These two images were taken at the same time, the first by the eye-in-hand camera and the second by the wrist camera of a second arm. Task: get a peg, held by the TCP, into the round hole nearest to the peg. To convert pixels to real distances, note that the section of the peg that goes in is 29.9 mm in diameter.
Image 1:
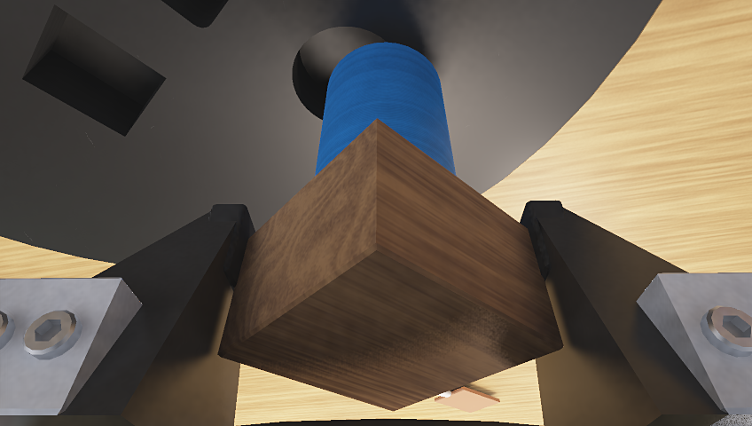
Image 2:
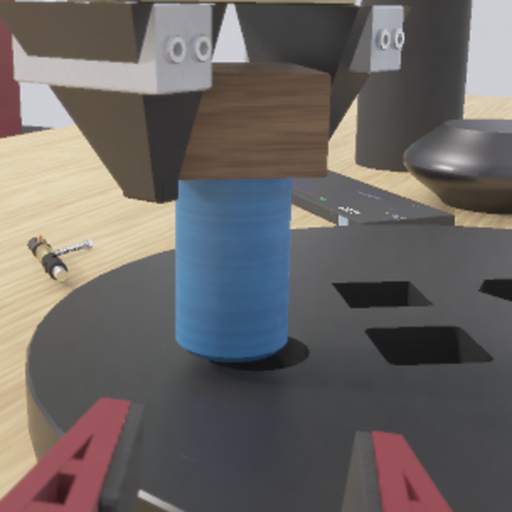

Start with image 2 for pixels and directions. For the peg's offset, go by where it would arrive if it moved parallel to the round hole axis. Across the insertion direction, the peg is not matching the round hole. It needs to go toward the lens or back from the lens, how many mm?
Back from the lens, 7.4 mm.
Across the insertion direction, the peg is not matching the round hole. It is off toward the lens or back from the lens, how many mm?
Toward the lens, 7.4 mm.
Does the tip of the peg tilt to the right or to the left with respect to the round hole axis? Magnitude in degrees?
0 degrees
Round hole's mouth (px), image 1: (348, 81)
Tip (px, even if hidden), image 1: (384, 92)
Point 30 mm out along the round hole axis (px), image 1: (341, 153)
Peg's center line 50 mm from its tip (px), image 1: (385, 239)
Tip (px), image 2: (231, 344)
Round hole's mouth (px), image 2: (254, 350)
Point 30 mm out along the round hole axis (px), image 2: (257, 246)
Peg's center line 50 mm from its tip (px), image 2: (233, 159)
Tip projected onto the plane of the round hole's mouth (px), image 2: (231, 359)
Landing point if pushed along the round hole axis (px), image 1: (384, 83)
